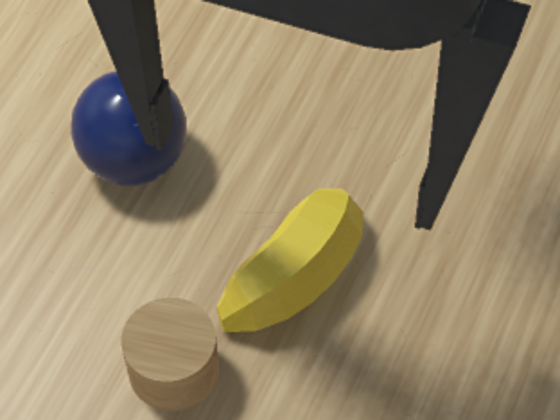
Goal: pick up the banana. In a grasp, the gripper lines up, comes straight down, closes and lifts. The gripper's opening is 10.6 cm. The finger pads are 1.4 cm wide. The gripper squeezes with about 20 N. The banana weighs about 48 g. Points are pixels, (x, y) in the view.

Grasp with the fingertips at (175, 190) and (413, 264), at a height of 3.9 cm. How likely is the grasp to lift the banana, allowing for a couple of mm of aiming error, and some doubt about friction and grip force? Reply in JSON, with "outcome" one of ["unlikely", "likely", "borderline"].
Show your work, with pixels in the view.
Way in: clear.
Between the pads: nothing. They close 0.9 cm short of it.
Answer: {"outcome": "unlikely"}
